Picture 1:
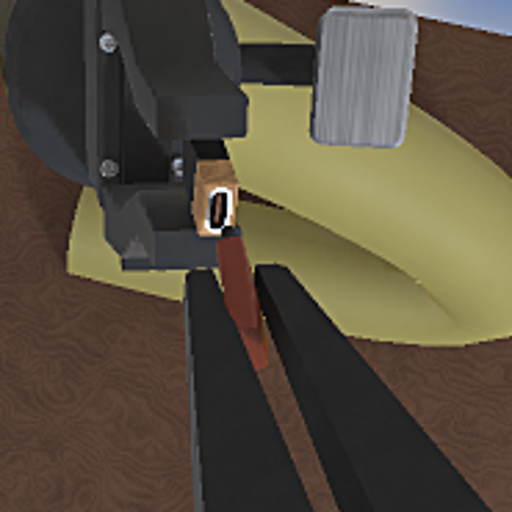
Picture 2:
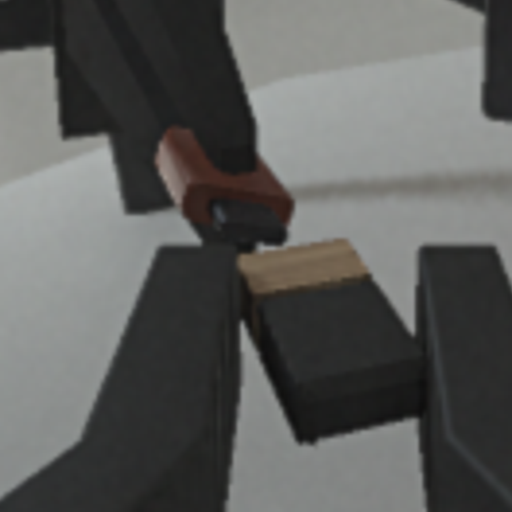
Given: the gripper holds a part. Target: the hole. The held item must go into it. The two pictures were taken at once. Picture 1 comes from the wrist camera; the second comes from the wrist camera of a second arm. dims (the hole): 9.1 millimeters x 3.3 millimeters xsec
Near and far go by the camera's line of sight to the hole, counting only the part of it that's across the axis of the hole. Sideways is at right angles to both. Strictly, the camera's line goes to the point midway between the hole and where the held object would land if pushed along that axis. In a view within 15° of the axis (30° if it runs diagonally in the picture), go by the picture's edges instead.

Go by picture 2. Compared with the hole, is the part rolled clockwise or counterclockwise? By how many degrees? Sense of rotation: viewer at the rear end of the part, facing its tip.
19° counterclockwise

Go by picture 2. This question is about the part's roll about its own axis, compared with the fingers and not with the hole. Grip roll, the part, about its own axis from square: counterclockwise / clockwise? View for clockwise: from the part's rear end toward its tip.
Counterclockwise

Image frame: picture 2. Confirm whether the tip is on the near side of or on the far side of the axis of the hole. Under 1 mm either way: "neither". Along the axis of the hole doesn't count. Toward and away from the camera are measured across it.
Near side

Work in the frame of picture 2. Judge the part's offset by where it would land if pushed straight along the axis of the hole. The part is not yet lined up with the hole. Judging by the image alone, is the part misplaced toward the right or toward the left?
Toward the left

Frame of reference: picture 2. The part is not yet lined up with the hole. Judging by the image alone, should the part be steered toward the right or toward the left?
Toward the right

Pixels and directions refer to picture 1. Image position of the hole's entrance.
(218, 210)

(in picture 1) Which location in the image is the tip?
(231, 241)

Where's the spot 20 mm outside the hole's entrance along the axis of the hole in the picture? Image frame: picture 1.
(239, 276)

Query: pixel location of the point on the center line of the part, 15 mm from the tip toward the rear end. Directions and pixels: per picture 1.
(241, 292)

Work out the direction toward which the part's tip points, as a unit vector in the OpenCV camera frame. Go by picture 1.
[-0.01, -0.64, 0.76]

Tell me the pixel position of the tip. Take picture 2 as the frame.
(255, 233)

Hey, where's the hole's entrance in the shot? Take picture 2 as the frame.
(291, 272)

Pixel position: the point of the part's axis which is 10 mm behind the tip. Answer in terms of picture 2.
(233, 200)

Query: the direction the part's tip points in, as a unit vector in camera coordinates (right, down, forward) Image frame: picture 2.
[0.35, 0.27, -0.90]

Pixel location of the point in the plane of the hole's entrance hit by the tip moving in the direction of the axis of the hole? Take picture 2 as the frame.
(271, 265)

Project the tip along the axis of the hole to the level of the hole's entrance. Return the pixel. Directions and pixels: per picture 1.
(224, 219)
